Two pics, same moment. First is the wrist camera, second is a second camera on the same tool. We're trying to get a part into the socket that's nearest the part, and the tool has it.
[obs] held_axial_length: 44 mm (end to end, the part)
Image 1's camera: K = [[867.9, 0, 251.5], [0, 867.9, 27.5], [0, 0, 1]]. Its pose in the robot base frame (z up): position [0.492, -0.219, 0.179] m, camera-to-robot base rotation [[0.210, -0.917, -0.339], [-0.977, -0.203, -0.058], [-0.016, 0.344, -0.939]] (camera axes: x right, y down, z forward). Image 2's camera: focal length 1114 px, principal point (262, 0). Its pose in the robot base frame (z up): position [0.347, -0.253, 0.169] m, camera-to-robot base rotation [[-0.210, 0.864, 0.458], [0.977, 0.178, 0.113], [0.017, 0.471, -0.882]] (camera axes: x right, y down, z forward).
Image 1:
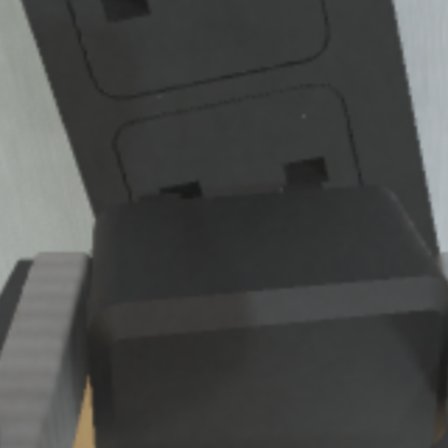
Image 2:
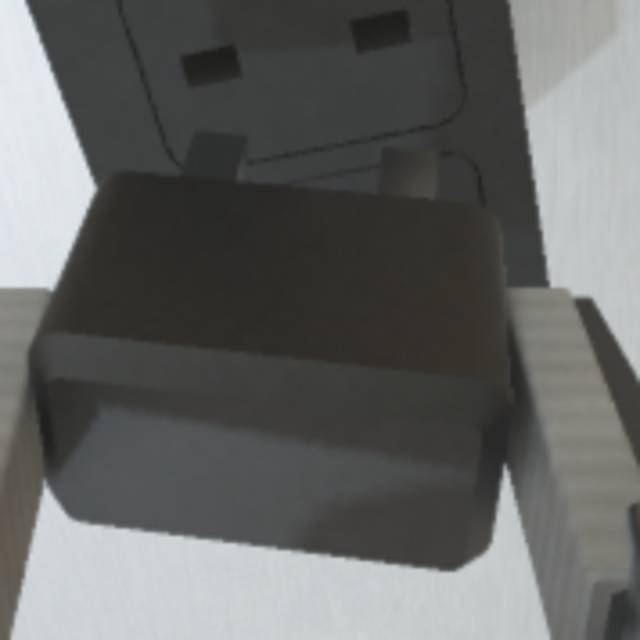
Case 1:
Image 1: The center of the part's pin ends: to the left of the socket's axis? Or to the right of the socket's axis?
Left
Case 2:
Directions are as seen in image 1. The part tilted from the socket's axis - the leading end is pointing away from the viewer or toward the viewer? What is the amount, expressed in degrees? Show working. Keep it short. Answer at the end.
Leading end at (230, 199)
30 mm back along its center line: (260, 317)
If it were straight, that would be at (221, 327)
The difference has a component of 10.3 px toward the viewer
At about 6.67 px/mm, that's 10.3 / 6.67 = 1.5 mm
Its rear end leans asin(1.5 / 30) = 3° that way, so its leading end points away from the viewer
=> Away, 3 deg
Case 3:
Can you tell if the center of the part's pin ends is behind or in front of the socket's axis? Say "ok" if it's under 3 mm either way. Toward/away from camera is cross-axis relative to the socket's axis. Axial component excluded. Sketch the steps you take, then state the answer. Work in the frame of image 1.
Image 1: leading end at (230, 199), socket at (243, 184)
Image 2: leading end at (314, 151), socket at (295, 49)
Let g be the gap along the axis, d the offset away from image 1's camera, and s the offset to the right in image 1
s ≈ -1.9 mm
In image 1 it looks 2.3 mm out along the axis: 0.51 g + 0.86 d + 0.01 s = 2.3
In image 2 it looks 12.2 mm out along the axis: 0.51 g - 0.85 d - 0.12 s = 12.2
Solving: g = 14.1 mm, d = -5.6 mm
=> In front
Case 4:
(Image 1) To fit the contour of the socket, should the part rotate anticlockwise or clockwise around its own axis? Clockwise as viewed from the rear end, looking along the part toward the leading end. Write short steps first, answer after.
Across its leading end, its midline runs from (139, 205) to (319, 192)
Matched to the socket, that would run from (142, 223) to (317, 174)
So it's rolled about 13° clockwise
=> Anticlockwise
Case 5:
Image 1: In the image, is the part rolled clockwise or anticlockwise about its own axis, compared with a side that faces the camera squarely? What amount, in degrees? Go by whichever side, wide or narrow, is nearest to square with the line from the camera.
Clockwise, 12 deg
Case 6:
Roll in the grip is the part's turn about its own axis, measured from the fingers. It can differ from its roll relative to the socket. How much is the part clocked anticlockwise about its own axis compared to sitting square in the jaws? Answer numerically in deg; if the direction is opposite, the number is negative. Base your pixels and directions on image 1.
0
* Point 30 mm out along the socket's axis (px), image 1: (238, 294)
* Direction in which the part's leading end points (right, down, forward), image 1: [-0.14, -0.30, 0.94]
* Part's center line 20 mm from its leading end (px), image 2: (293, 272)
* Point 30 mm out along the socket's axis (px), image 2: (308, 198)
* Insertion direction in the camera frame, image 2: [-0.02, -0.47, 0.88]
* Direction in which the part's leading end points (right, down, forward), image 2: [0.14, -0.50, 0.85]
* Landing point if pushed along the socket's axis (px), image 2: (307, 87)
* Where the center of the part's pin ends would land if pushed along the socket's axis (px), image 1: (234, 155)
